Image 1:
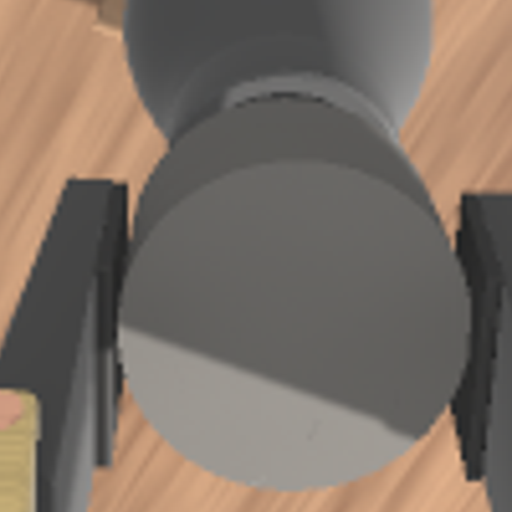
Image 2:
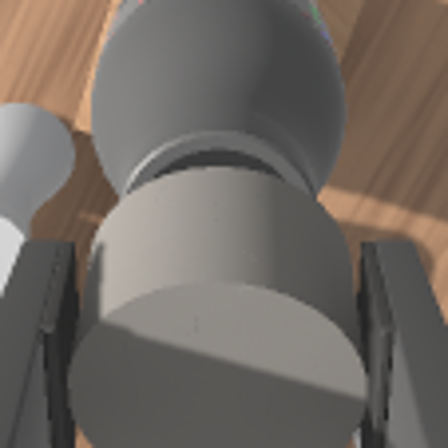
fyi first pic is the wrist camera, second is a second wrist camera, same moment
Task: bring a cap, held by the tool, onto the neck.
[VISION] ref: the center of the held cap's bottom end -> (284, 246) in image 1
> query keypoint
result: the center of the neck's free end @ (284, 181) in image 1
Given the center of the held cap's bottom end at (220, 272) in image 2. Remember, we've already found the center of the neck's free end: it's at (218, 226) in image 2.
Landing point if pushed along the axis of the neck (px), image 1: (282, 182)
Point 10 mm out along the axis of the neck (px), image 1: (285, 223)
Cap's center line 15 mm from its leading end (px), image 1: (291, 298)
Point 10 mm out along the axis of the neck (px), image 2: (218, 258)

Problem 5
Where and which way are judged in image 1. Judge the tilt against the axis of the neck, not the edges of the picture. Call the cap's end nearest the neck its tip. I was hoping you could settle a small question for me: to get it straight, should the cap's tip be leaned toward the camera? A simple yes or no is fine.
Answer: Yes
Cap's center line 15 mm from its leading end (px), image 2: (218, 350)
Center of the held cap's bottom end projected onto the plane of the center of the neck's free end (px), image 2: (220, 224)
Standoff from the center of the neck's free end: 15 mm
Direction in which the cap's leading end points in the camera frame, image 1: [-0.03, -0.21, 0.98]
